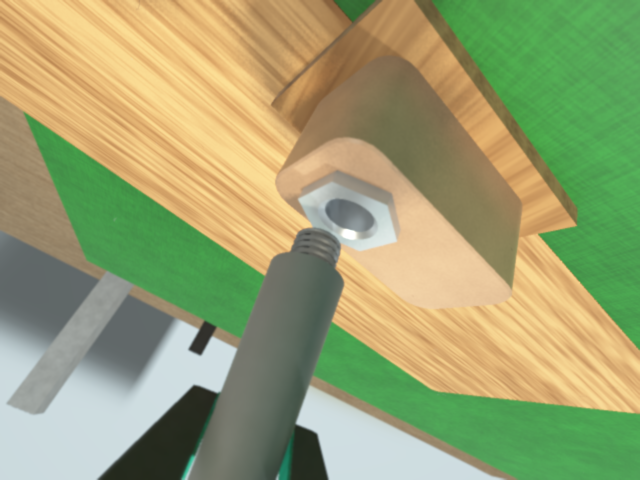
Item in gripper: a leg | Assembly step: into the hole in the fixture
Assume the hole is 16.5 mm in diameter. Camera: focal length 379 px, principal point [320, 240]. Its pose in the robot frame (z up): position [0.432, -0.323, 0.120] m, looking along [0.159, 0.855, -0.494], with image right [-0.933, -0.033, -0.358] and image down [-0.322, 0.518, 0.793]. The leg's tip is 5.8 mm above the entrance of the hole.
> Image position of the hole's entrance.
[347, 220]

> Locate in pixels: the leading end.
[319, 241]

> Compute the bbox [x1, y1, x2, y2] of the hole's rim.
[323, 202, 372, 236]

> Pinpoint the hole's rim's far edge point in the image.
[341, 232]

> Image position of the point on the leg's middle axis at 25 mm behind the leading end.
[295, 307]

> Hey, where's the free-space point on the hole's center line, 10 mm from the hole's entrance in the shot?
[336, 245]

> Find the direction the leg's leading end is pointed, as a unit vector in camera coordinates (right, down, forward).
[0.28, -0.77, 0.58]

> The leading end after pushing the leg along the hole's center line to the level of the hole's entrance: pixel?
[325, 228]

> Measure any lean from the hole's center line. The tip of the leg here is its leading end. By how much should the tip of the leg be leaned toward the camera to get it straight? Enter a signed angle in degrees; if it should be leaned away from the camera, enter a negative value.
6°

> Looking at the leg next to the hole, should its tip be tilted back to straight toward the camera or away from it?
Its tip should be tilted back toward the camera.

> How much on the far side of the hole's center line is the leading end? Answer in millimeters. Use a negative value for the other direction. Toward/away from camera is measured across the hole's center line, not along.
9.8

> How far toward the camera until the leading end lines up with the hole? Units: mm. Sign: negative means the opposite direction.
9.8

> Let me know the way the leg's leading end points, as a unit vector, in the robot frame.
[0.08, 0.09, -0.99]

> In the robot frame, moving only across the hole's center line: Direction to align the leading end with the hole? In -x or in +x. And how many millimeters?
7.0 mm -x

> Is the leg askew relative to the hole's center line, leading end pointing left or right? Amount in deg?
4° left

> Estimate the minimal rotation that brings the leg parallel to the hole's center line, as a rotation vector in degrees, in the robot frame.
[-5, 4, 0]
